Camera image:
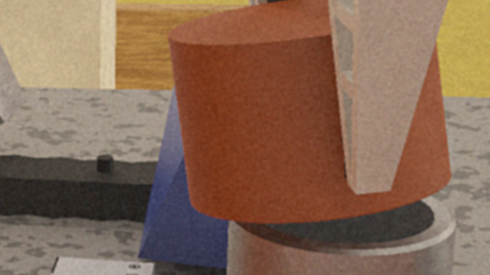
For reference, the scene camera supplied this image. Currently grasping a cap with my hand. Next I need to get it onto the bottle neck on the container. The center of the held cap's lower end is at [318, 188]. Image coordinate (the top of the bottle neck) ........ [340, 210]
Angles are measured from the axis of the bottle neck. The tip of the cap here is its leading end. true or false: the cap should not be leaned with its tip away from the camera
false
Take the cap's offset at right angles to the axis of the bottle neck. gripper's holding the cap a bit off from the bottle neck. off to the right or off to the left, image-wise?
to the left
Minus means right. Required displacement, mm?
-3.6 mm
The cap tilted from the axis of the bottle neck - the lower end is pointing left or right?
Right
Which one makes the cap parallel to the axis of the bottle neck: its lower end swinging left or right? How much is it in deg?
Left, 9.3°
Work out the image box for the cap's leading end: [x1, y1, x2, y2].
[190, 156, 451, 223]
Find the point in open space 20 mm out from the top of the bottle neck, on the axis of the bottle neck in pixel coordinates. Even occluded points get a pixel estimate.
[347, 89]
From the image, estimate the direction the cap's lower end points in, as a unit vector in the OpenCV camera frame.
[0.17, 0.97, 0.17]
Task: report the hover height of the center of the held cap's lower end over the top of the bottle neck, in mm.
3.8 mm
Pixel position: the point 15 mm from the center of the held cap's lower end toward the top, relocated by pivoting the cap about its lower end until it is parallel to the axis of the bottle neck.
[323, 97]
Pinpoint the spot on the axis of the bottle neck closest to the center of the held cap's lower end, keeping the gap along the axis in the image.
[342, 187]
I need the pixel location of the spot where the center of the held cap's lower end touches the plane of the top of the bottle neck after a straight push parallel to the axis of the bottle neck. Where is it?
[317, 210]
